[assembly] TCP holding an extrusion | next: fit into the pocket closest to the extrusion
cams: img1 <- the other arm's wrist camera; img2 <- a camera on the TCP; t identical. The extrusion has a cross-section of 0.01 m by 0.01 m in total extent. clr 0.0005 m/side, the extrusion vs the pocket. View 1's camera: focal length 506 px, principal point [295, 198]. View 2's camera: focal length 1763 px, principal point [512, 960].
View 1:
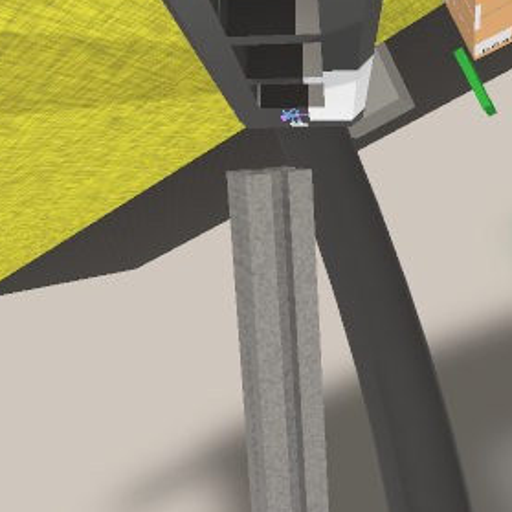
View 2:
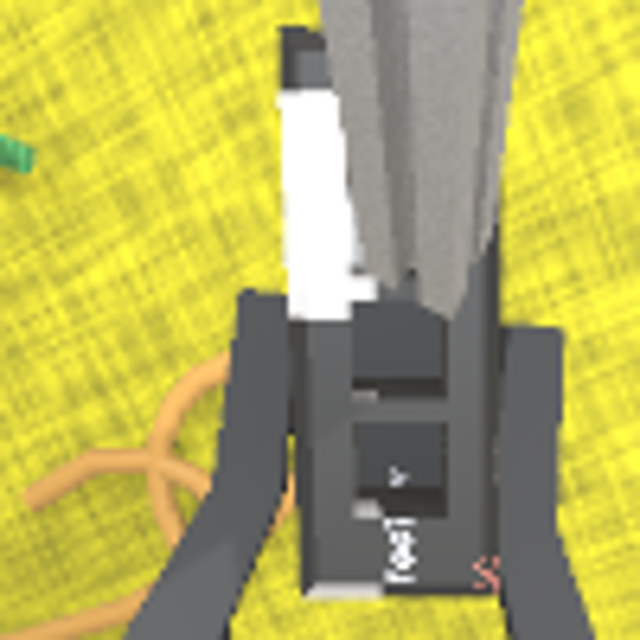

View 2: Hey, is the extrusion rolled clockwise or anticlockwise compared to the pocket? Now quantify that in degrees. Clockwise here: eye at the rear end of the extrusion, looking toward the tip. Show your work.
Across its tip, its midline runs from [386, 230] to [472, 276]
Matched to the pocket, that would run from [381, 253] to [477, 253]
So it's rolled about 27° clockwise
Final answer: clockwise, 27°
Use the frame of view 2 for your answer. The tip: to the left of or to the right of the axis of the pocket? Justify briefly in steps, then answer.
Tip at [429, 253], pocket at [397, 225]
Gap along the axis ≈ 12.1 mm
Pushed straight in, it lands at [425, 245]
Its miss has a component of 27.5 px to the right
Scale that way ≈ 9.08 px/mm
Offset = 27.5 / 9.08 = 3.0 mm
Final answer: right
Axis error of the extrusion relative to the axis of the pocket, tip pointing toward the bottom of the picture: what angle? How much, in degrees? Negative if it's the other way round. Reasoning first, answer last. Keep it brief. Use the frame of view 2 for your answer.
Tip at [429, 253]
50 mm back along its center line: [427, 97]
If it were straight, that would be at [451, 298]
The difference has a component of 200.5 px toward the top of the picture
At about 14.02 px/mm, that's 200.5 / 14.02 = 14.3 mm
Its rear end leans asin(14.3 / 50) = 17° that way, so its tip points toward the bottom of the picture
Final answer: 17
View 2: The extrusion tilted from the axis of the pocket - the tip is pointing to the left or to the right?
right
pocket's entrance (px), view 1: [289, 96]
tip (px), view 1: [267, 170]
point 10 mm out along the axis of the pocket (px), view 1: [289, 159]
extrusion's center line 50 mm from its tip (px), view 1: [286, 474]
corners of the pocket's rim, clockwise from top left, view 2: [346, 170], [447, 171], [447, 278], [349, 278]
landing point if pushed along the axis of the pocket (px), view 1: [268, 92]
